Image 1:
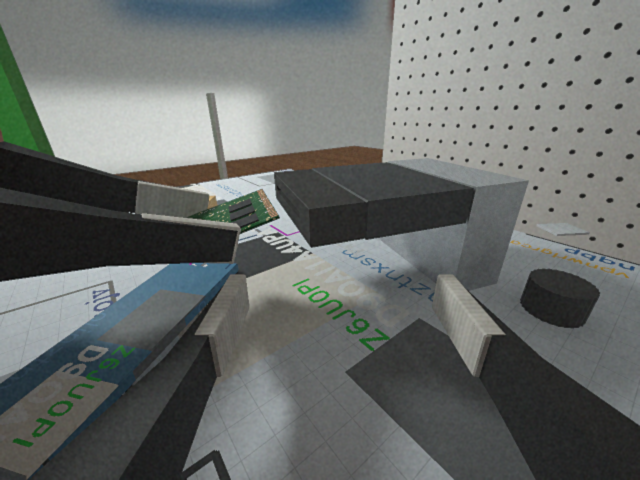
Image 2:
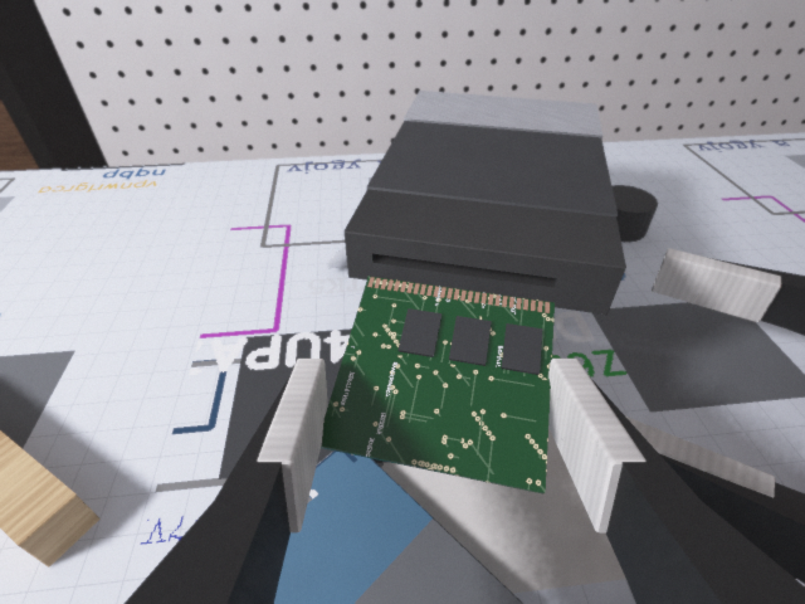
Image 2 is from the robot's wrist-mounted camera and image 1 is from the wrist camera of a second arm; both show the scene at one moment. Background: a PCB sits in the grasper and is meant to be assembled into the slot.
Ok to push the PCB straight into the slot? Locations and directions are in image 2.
No. Tilt the PCB's rear end 15° to the near side, pivoting on its leading end. Then push it straight in.

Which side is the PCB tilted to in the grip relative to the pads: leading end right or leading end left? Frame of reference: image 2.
right

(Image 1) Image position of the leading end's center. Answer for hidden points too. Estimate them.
[270, 201]

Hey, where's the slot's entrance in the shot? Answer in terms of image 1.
[286, 199]

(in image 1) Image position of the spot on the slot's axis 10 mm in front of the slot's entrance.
[269, 201]

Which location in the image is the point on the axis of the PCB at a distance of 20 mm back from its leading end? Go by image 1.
[236, 214]

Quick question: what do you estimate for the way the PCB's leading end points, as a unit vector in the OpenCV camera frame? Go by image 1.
[0.91, -0.39, 0.17]

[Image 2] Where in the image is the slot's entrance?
[461, 270]

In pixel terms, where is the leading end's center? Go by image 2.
[458, 290]

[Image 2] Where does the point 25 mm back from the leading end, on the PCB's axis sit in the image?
[444, 365]

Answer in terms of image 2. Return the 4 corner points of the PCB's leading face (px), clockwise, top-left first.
[370, 276], [552, 301], [550, 304], [371, 279]

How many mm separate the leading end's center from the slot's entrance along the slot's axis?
9.9 mm

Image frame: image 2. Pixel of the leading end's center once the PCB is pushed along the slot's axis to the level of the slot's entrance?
[462, 269]

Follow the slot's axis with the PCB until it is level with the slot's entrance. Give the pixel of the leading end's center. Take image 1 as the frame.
[286, 199]

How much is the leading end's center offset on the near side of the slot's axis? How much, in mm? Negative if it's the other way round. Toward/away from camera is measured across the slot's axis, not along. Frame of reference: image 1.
0.5
